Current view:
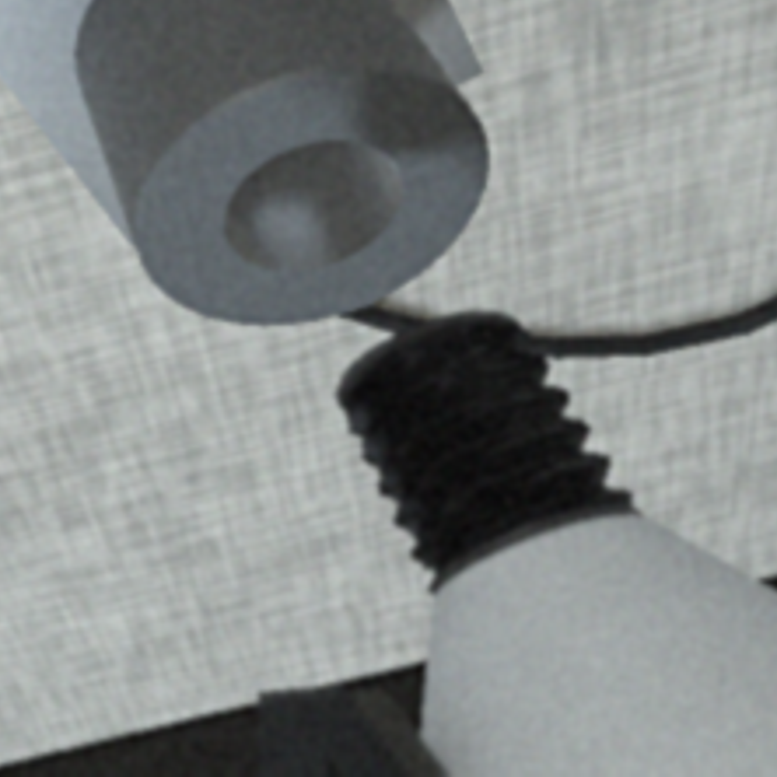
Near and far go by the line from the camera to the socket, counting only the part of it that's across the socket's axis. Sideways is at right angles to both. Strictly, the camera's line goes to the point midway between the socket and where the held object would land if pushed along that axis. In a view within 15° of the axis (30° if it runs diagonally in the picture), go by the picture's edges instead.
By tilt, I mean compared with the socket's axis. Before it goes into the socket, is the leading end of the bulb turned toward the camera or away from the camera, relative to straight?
toward
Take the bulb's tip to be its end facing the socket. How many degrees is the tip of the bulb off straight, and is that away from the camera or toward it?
14°, toward the camera
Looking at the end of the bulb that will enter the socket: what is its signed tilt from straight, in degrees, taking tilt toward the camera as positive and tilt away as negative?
14°
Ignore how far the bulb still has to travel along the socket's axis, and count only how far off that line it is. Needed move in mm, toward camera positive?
-2.9 mm
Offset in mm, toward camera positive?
2.9 mm
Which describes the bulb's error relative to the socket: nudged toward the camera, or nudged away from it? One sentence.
It's nudged toward the camera.
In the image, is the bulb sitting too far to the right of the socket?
Yes
